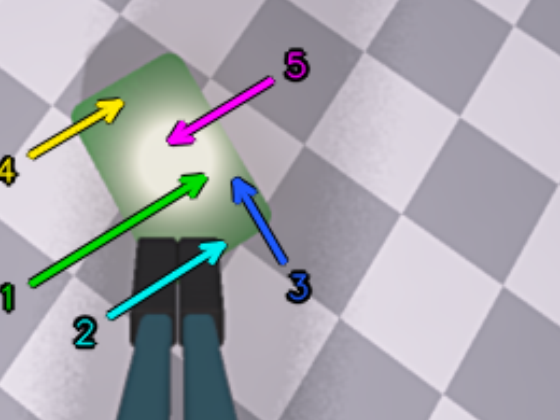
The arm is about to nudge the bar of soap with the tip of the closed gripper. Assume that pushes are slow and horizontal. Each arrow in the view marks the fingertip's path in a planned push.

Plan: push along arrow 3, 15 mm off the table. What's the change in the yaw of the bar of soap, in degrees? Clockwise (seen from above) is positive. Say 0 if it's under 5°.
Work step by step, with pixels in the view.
The push goes from [283, 261] to [236, 181].
In the view, it goes mostly up.
The center of mass is at [170, 164].
The push's line passes right of the center of mass.
Pushing up, right of the center of mass, turns it counterclockwise.
Answer: -13
